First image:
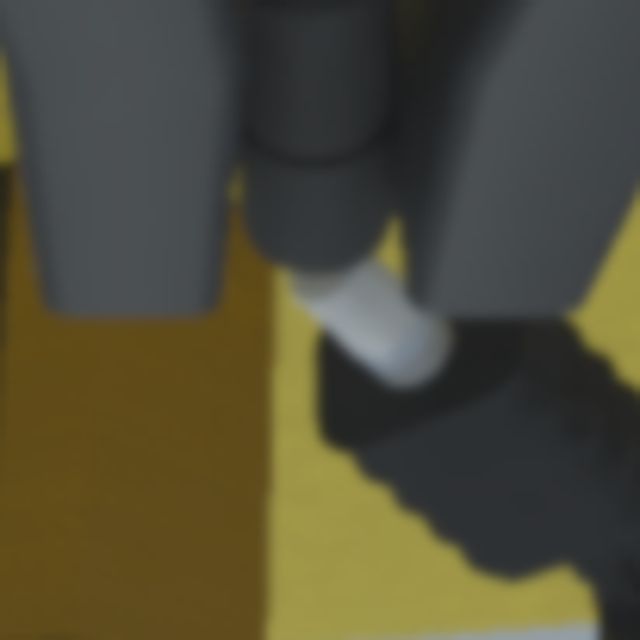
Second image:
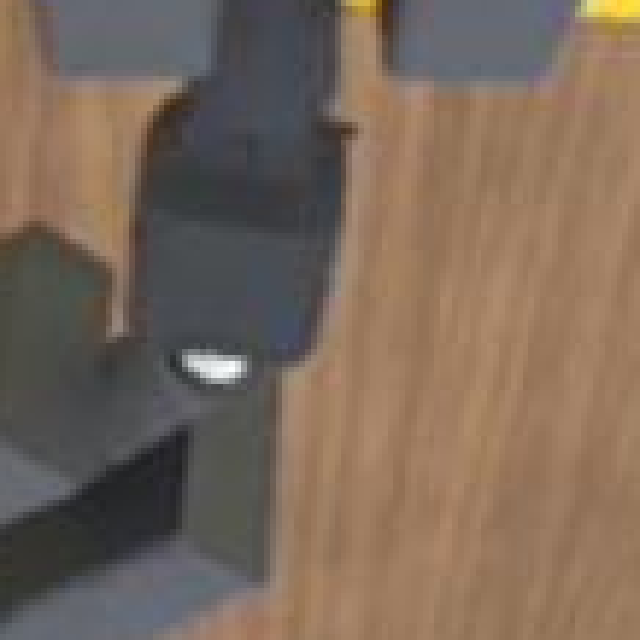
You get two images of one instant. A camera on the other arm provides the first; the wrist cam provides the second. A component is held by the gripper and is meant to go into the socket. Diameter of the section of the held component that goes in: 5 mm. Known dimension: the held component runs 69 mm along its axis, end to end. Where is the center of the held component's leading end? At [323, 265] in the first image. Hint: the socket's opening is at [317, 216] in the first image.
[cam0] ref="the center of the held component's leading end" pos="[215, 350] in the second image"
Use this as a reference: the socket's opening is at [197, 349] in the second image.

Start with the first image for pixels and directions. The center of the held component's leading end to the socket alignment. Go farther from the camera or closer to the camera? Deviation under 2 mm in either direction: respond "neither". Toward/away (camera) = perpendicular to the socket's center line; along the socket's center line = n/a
neither
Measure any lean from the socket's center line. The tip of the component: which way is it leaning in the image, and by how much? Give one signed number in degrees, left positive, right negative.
33°
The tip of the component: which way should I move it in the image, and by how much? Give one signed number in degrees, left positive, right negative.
-33°
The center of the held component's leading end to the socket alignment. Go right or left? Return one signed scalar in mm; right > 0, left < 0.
0
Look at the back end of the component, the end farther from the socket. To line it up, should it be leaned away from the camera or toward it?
Away
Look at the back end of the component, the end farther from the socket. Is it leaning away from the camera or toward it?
Toward it
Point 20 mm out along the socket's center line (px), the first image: [321, 399]
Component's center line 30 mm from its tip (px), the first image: [587, 508]
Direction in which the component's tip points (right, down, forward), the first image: [-0.63, -0.55, -0.55]
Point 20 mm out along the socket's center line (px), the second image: [364, 242]
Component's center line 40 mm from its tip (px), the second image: [260, 62]
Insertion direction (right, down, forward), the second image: [-0.56, 0.53, 0.63]
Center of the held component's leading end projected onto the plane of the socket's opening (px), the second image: [193, 364]
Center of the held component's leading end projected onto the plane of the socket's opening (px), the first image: [323, 237]
